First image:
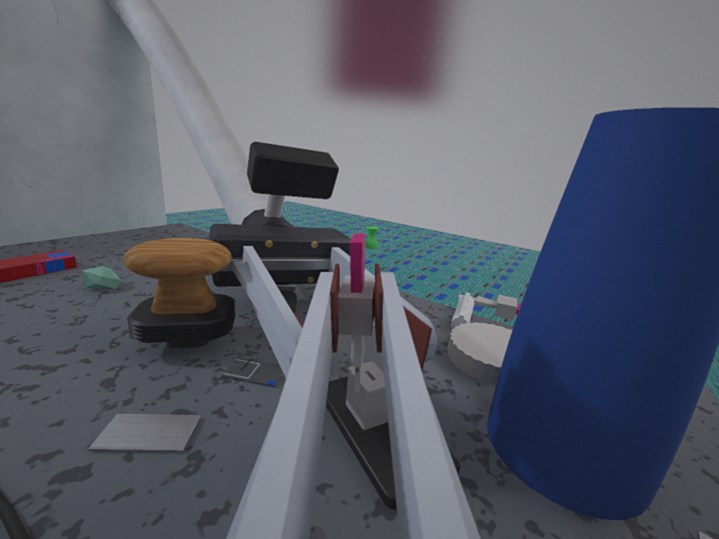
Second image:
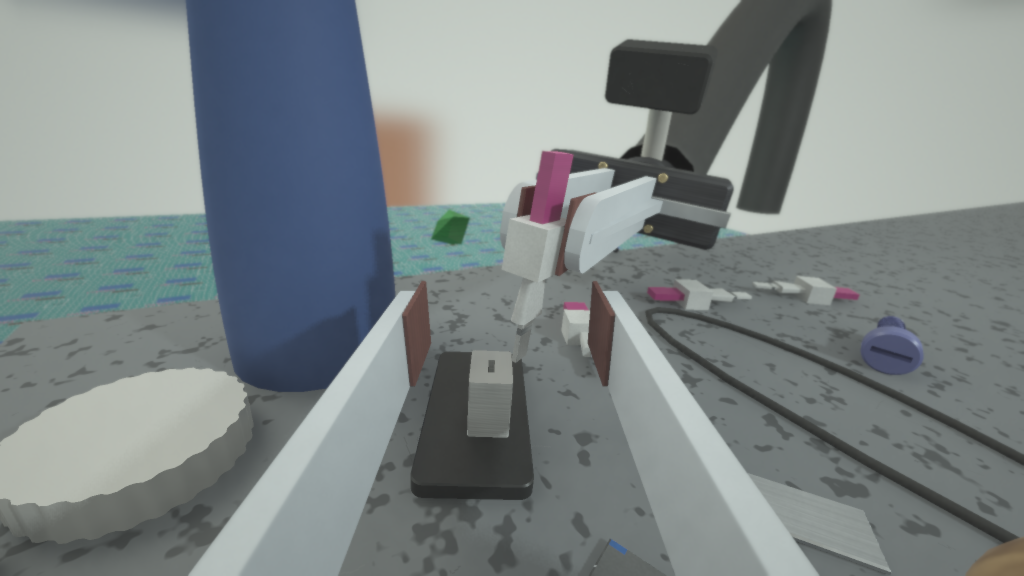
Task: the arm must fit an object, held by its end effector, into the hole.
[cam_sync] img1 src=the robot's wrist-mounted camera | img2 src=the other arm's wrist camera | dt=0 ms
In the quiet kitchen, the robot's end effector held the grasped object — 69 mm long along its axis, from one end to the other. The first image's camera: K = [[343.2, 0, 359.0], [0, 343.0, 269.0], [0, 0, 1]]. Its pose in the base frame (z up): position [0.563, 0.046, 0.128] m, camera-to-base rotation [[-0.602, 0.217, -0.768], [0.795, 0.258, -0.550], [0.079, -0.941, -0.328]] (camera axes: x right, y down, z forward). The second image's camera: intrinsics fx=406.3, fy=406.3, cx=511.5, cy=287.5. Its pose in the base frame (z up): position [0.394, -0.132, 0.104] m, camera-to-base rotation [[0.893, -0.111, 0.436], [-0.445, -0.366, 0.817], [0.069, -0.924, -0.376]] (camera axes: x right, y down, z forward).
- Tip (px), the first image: [358, 386]
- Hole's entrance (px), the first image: [370, 375]
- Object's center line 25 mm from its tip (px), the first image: [357, 338]
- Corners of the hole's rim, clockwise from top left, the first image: [364, 371], [368, 370], [376, 379], [372, 380]
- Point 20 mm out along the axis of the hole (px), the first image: [374, 338]
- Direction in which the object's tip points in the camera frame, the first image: [0.00, 0.93, 0.37]
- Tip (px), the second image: [518, 357]
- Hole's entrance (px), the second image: [491, 366]
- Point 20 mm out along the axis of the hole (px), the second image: [494, 312]
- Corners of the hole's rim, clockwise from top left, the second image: [488, 359], [494, 360], [494, 372], [488, 372]
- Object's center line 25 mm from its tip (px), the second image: [531, 292]
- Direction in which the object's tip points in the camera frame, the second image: [-0.16, 0.92, 0.37]
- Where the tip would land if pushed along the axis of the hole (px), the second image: [518, 358]
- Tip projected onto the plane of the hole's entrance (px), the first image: [357, 387]
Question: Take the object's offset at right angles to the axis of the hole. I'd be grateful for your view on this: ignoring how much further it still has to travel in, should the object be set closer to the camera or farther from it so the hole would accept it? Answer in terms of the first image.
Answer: farther
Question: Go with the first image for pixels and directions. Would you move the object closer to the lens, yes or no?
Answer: No
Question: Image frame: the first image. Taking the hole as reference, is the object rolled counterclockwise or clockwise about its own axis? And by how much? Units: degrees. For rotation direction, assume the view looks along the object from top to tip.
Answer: 34° clockwise
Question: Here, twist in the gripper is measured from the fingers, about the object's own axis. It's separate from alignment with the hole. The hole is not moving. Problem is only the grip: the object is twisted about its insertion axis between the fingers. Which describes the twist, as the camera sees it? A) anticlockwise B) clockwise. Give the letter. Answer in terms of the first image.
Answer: B
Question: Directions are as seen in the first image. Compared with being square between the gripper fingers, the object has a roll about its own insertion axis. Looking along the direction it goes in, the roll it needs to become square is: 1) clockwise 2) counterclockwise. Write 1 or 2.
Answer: 2
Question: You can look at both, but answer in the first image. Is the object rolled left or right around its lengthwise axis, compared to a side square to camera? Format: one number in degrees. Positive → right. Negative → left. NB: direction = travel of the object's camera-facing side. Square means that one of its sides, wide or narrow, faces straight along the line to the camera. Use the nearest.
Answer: -6
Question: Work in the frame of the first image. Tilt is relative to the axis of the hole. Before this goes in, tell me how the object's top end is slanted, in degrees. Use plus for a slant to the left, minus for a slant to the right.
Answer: +4°
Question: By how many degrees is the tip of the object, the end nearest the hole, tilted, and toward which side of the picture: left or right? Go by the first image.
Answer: 4° to the right
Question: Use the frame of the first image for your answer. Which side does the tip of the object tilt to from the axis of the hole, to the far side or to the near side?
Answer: Far side
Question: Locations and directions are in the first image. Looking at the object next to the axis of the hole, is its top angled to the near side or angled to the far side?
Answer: Near side
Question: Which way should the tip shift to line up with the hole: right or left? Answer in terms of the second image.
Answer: Left
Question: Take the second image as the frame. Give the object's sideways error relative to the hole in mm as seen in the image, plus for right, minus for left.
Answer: +9.2 mm
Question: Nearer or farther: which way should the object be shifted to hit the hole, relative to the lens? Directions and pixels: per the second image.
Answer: Nearer
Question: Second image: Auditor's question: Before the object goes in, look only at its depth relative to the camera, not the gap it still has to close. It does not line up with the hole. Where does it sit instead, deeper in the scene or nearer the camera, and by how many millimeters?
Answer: Deeper in the scene, 5.8 mm
